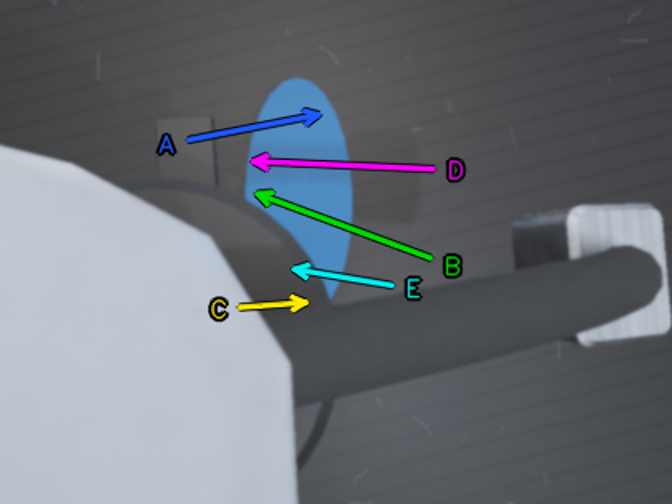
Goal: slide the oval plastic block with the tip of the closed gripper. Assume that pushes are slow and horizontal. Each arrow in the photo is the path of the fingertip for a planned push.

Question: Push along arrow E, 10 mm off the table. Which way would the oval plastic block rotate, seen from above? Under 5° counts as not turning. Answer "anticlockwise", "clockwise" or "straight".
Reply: clockwise
